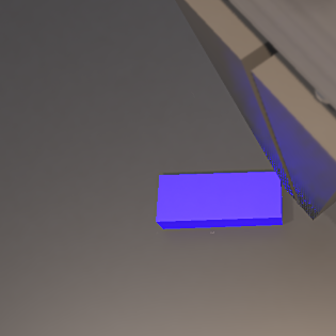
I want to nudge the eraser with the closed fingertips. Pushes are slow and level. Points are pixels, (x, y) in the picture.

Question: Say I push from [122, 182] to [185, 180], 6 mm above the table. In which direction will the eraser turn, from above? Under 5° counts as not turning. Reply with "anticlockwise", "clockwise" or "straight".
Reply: clockwise
